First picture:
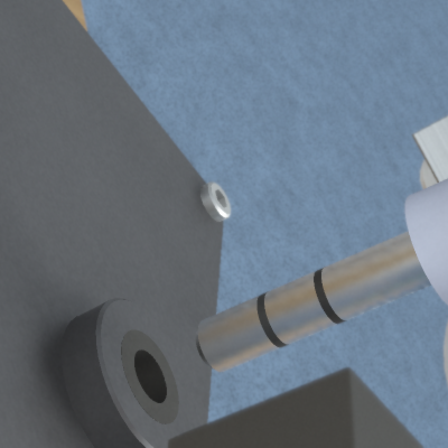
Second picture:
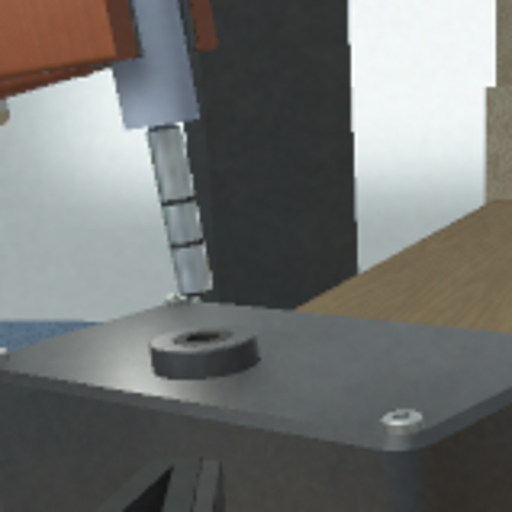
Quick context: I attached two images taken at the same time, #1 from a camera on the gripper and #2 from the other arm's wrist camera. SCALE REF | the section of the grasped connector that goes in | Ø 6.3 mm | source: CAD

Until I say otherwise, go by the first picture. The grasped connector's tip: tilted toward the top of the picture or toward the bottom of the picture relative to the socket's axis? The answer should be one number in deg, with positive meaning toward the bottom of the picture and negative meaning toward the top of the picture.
-3.0

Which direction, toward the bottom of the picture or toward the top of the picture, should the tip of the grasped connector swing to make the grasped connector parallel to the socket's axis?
Down

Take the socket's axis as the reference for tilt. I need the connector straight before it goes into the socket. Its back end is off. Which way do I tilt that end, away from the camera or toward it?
Away from the camera.

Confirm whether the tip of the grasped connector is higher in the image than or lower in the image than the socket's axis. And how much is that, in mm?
0.0 mm
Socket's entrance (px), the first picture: (150, 376)
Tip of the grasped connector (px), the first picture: (206, 348)
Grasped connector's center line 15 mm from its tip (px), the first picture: (316, 301)
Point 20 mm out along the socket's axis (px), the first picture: (294, 305)
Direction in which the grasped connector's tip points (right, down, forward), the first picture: [-0.84, 0.43, 0.32]
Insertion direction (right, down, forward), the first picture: [-0.84, 0.47, 0.26]
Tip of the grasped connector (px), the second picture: (197, 295)
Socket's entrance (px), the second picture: (202, 337)
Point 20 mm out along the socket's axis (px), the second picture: (187, 228)
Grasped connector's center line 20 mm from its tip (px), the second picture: (174, 183)
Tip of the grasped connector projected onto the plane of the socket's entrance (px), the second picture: (203, 337)
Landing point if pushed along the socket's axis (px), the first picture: (150, 376)
